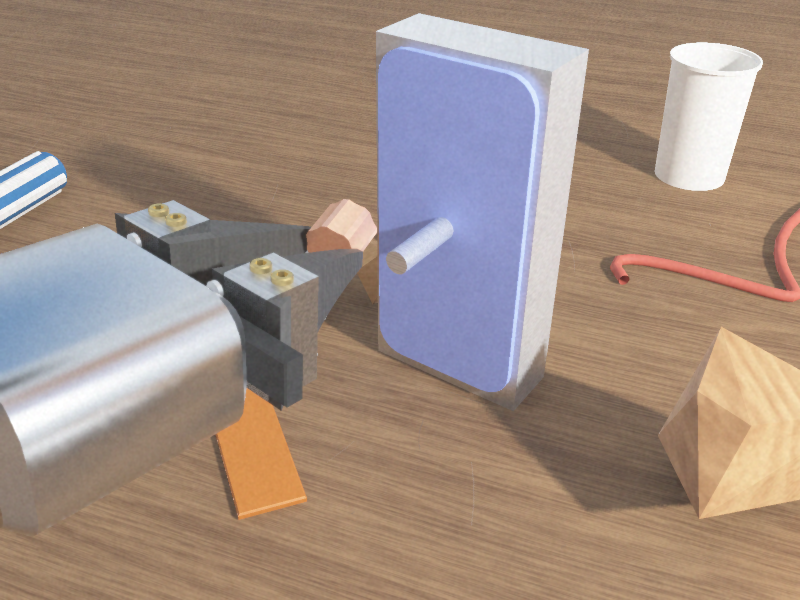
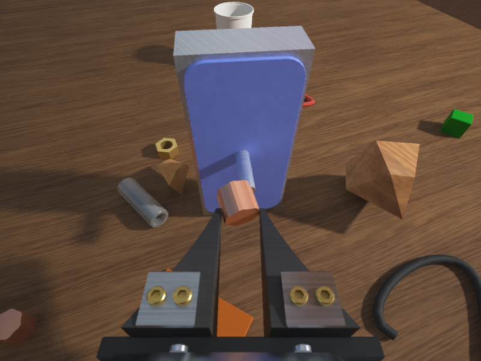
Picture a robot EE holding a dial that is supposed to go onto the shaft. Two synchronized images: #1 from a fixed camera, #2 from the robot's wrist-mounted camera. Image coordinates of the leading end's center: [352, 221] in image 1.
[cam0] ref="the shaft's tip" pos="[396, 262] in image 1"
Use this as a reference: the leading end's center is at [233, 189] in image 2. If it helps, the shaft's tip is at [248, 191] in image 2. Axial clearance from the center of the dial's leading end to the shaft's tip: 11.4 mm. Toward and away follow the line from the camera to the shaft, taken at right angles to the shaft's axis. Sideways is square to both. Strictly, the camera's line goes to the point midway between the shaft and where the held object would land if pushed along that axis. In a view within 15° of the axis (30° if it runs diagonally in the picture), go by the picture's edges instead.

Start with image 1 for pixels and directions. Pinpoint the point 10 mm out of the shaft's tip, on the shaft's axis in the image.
[378, 276]

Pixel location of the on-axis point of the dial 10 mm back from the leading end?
[338, 240]

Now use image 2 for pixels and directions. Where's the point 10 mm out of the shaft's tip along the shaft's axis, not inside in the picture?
[250, 205]

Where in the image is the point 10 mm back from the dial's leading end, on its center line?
[239, 207]

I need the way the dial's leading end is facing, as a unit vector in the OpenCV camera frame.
[-0.30, -0.83, 0.48]

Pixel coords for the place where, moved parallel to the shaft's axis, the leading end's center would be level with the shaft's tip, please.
[231, 171]

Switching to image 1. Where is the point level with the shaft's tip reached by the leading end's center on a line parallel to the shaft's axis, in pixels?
[373, 207]

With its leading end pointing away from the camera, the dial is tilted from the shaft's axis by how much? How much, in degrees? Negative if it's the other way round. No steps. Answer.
2

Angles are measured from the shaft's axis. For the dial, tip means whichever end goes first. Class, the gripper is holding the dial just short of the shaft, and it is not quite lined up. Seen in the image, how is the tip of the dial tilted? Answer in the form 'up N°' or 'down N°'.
up 14°

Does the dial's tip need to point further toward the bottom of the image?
Yes
